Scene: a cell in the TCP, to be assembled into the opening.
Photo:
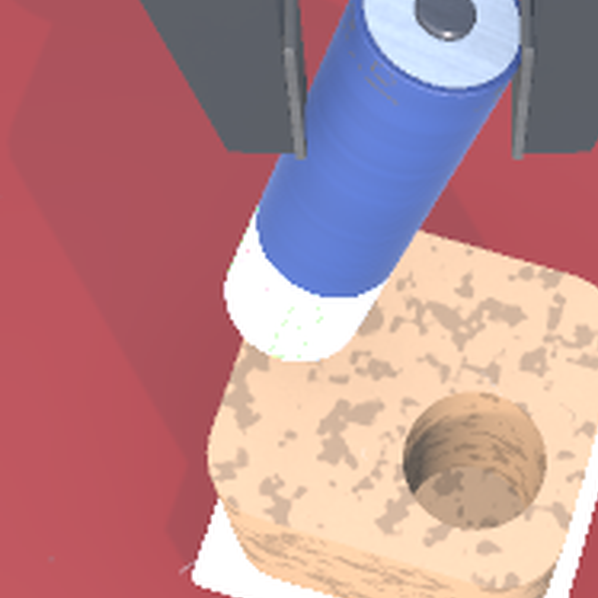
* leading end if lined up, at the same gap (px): (476, 448)
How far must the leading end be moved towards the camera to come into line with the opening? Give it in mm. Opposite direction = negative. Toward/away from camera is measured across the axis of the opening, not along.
21.4
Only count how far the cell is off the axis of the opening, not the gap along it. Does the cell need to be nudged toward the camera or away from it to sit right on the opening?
Toward it
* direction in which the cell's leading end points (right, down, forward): [-0.29, 0.36, 0.89]
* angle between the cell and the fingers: 17 degrees
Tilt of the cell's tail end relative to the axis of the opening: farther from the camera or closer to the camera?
farther
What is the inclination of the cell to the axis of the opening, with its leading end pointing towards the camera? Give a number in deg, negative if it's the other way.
6
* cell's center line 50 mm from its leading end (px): (401, 95)
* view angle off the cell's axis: 29 degrees
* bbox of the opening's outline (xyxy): [403, 391, 546, 529]
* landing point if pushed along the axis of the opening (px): (296, 312)
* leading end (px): (293, 298)
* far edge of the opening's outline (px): (470, 391)
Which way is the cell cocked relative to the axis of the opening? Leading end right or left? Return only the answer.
left
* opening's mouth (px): (474, 460)
